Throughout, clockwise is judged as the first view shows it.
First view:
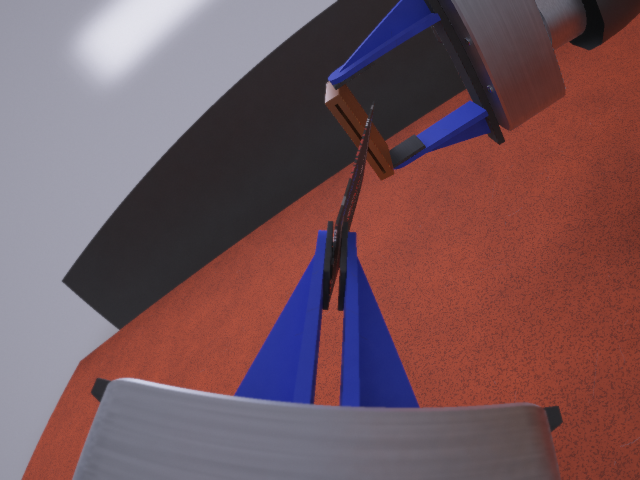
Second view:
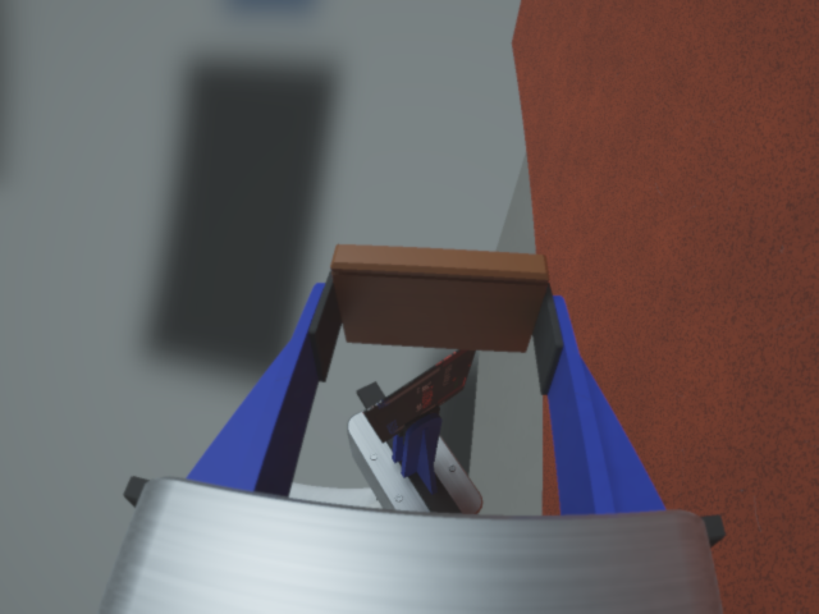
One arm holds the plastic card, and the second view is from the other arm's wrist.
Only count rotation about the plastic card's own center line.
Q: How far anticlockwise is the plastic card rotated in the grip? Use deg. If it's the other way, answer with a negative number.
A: -2
